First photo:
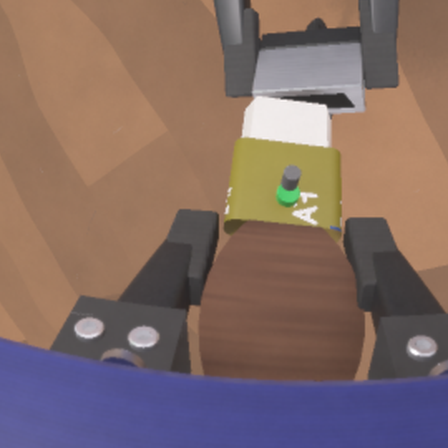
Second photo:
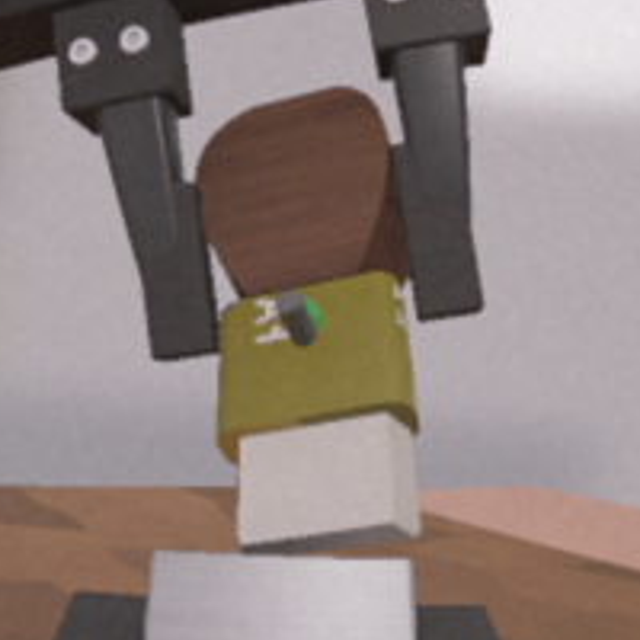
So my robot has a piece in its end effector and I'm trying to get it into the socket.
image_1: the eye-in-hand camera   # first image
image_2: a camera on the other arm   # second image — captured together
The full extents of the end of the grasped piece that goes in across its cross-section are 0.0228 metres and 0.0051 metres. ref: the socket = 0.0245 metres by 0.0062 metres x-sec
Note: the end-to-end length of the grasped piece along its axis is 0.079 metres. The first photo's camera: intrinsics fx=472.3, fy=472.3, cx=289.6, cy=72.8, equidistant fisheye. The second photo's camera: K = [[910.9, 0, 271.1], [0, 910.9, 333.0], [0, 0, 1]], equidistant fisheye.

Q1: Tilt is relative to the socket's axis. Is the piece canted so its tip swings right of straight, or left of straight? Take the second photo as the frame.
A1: Right

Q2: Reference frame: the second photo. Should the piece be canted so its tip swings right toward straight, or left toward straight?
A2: Left

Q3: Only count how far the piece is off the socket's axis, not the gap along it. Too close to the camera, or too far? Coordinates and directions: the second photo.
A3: Too close.

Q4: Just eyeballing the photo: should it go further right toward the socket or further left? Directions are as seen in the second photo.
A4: It should go further left.
